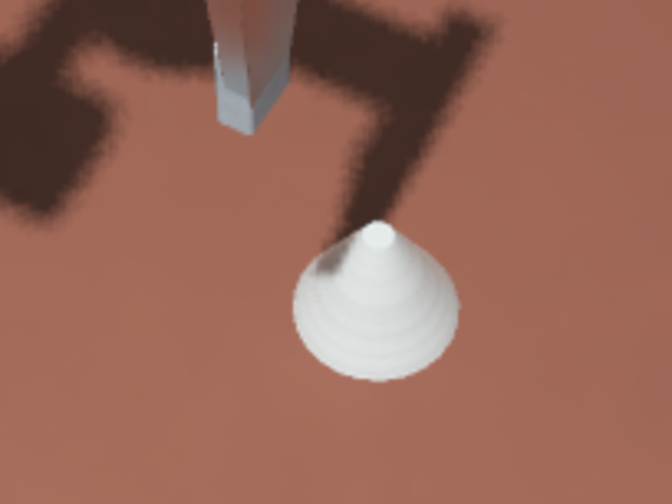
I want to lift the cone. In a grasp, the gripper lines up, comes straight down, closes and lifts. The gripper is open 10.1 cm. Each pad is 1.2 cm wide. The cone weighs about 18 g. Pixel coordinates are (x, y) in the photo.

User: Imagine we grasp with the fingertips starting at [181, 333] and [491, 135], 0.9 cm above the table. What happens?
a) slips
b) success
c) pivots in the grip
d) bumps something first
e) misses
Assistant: a
